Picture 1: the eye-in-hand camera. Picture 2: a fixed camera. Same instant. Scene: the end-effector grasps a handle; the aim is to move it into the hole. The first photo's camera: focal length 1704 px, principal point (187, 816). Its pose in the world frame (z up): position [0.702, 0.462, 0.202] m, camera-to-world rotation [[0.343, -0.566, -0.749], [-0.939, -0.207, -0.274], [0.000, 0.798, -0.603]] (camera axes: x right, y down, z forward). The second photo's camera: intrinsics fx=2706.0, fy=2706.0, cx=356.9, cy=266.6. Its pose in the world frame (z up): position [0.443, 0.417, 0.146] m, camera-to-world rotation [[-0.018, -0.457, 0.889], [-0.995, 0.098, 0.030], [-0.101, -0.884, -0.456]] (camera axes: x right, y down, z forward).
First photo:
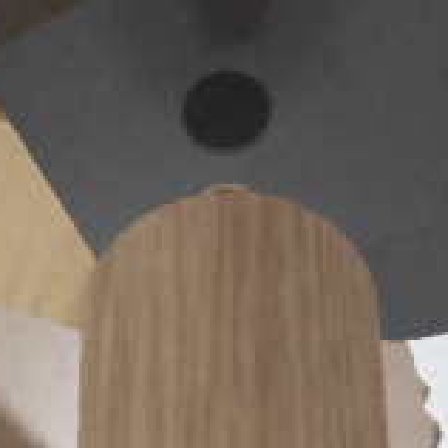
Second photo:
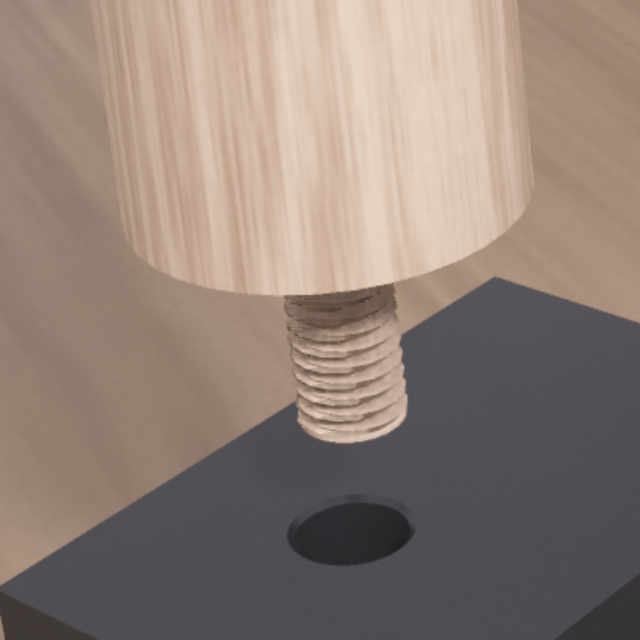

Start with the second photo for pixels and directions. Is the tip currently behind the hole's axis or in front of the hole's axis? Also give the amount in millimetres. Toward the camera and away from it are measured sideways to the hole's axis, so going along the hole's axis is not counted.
4.0 mm in front
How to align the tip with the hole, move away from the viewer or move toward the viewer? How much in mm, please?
4.0 mm away
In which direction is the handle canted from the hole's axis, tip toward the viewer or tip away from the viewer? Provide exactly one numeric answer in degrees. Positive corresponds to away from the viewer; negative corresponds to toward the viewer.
0
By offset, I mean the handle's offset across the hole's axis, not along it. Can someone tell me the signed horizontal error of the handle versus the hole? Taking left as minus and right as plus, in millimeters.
+1.1 mm
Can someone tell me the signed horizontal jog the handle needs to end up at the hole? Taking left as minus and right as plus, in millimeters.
-1.1 mm
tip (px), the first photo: (227, 216)
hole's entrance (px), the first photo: (227, 113)
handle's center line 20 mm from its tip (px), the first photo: (230, 340)
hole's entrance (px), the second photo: (351, 529)
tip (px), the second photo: (353, 416)
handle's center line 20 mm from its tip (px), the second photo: (323, 162)
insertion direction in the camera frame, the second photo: [0.10, 0.88, 0.46]
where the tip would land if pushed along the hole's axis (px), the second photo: (370, 557)
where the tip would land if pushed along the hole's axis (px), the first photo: (225, 150)
